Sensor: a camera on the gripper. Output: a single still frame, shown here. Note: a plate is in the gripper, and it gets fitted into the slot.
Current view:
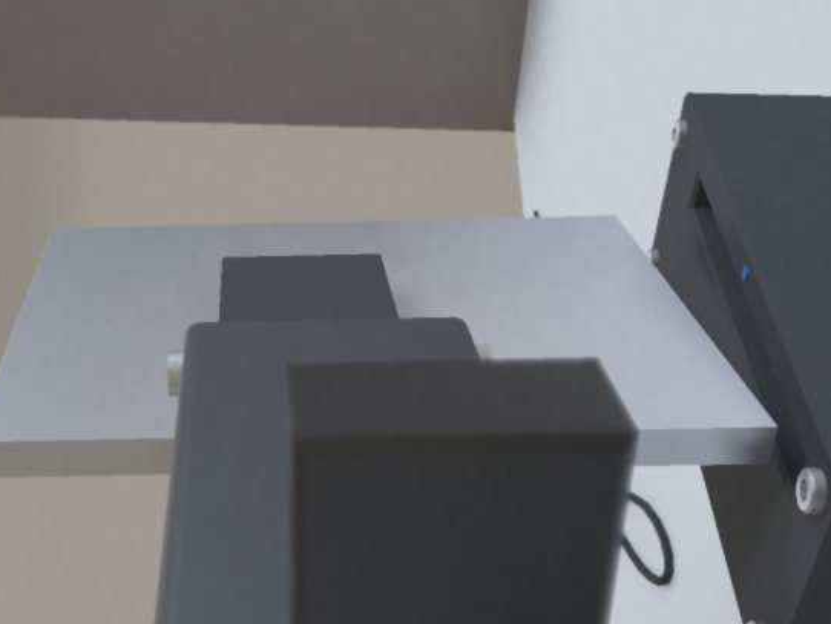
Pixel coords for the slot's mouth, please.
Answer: [736, 311]
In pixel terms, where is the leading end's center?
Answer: [680, 318]
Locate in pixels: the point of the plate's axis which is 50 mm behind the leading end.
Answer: [338, 325]
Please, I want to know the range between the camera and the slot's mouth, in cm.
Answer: 18.2 cm
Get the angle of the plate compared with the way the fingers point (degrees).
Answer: 90°
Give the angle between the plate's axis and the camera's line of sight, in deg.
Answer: 70°
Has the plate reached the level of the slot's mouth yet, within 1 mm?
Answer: no
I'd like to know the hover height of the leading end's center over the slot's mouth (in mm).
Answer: 7.1 mm
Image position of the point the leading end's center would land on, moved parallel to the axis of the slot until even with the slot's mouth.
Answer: [731, 320]
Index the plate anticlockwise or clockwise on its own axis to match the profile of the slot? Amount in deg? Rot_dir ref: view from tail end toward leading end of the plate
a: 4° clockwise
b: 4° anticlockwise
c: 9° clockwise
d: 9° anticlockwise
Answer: c
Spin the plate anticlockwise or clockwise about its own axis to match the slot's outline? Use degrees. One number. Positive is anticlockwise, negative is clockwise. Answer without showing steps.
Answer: -9
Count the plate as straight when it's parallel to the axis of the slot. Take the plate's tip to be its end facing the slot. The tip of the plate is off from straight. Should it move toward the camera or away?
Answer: toward
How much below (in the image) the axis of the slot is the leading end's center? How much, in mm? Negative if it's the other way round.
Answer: 1.4
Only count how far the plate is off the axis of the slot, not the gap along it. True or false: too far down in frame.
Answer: True
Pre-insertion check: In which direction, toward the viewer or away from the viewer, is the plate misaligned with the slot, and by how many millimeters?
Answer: Away from the viewer, 2.2 mm
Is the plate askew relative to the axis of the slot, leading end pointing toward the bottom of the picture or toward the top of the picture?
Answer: up
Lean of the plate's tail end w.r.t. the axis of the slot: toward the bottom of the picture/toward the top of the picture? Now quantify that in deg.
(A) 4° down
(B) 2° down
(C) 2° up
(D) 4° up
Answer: A
